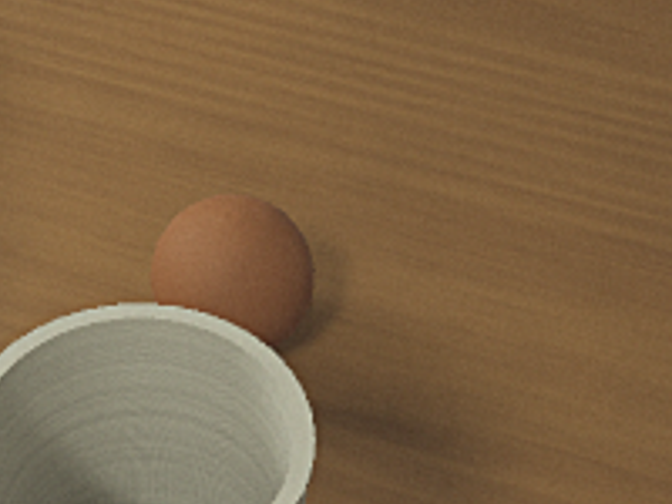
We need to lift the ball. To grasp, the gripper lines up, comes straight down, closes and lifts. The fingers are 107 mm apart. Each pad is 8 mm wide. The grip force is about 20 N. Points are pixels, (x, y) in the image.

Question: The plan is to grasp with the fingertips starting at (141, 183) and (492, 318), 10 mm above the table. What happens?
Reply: The fingers miss it, and close on air.
